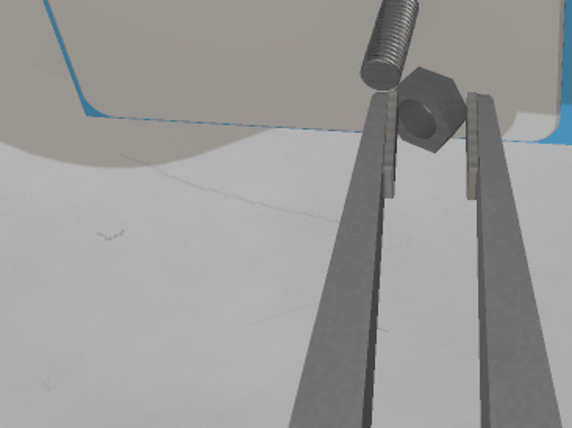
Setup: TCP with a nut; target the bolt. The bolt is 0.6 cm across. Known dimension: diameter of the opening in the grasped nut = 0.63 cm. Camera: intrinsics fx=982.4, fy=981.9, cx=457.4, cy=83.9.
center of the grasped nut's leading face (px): x=437, y=99
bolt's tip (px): x=379, y=76
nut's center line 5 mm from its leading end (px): x=417, y=118
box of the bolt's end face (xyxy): [360, 60, 399, 91]
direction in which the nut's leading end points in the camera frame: [0.54, -0.50, 0.68]
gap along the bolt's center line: 4 mm
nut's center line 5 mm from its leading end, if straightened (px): x=432, y=124
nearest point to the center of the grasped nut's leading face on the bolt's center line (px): x=374, y=94
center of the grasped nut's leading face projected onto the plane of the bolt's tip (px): x=441, y=81
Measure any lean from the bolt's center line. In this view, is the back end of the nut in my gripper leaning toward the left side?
Yes
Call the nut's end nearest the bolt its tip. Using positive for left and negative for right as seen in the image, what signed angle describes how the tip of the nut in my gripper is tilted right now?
-26°
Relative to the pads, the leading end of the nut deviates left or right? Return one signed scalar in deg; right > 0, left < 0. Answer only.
33
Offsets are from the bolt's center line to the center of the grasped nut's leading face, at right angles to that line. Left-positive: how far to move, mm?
9 mm
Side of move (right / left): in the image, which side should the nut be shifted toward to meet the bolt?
Left
